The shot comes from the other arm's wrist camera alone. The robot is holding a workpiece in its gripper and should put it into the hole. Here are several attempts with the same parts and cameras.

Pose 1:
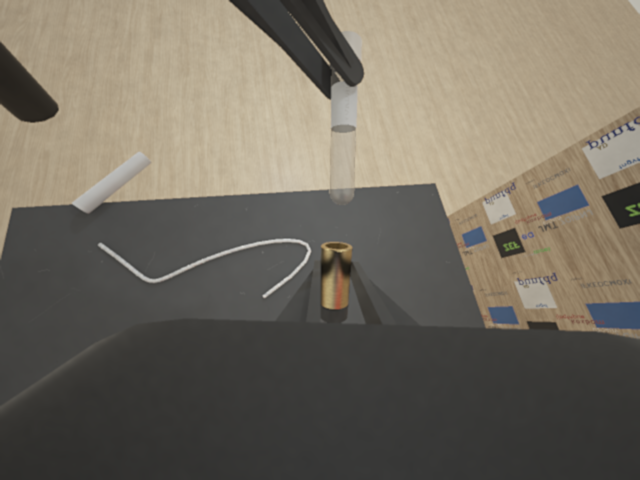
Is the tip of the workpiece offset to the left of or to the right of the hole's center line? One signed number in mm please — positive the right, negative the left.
1
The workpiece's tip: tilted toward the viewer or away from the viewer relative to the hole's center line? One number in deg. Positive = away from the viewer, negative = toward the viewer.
-6
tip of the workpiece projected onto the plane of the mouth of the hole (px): (339, 248)
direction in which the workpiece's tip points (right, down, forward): [-0.01, 0.99, 0.15]

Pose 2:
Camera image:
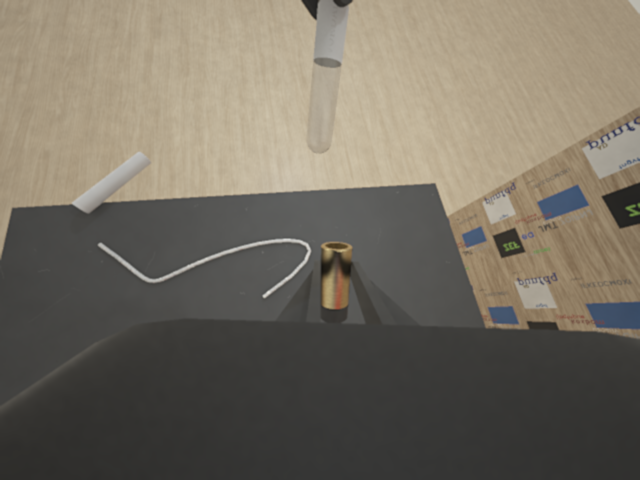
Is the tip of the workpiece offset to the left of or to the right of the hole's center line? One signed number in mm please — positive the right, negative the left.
-13
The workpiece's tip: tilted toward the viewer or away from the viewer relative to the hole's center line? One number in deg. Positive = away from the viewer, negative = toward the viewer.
8
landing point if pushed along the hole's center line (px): (315, 246)
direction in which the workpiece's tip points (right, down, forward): [-0.12, 0.92, 0.38]

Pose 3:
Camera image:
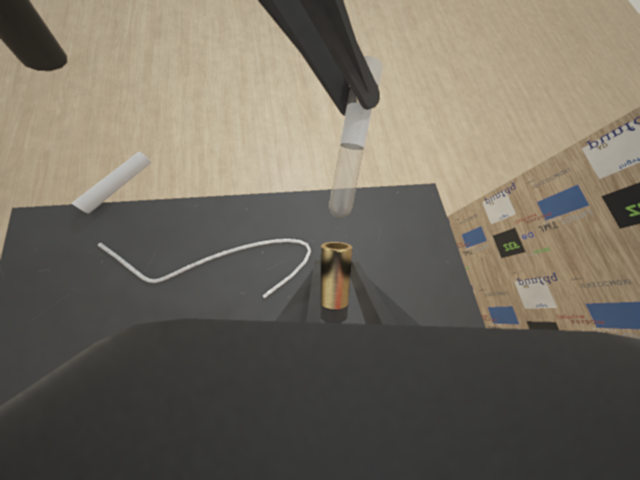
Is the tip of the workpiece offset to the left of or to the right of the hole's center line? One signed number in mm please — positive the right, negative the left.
0
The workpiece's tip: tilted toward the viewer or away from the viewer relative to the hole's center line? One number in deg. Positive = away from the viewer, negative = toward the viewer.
-5
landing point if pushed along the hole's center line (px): (336, 245)
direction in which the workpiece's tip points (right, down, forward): [-0.18, 0.97, 0.17]

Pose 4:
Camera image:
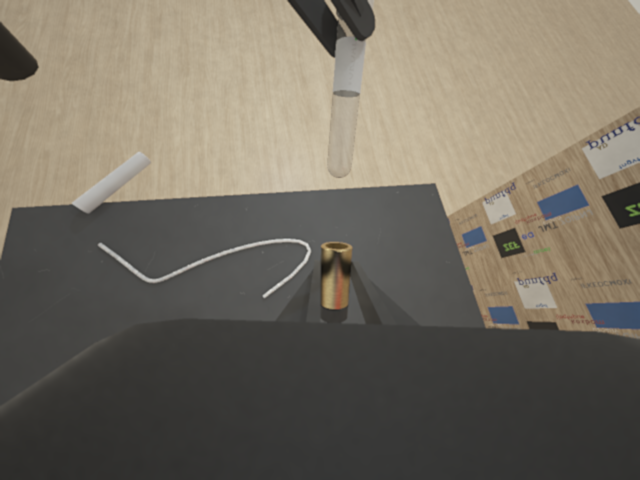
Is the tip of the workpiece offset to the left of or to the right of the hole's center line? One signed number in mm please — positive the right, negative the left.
-1
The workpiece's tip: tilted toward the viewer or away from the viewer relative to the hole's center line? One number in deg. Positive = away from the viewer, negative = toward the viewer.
6
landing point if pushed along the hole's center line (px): (334, 246)
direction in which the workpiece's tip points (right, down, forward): [-0.07, 0.93, 0.35]

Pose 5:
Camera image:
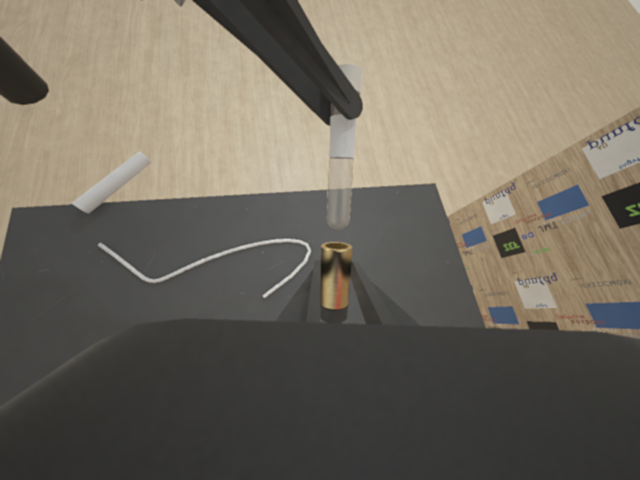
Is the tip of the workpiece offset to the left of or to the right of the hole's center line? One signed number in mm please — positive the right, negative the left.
0
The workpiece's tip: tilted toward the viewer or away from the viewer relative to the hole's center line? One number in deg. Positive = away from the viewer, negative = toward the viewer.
0
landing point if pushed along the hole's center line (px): (336, 245)
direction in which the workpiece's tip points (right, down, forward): [-0.03, 0.97, 0.25]
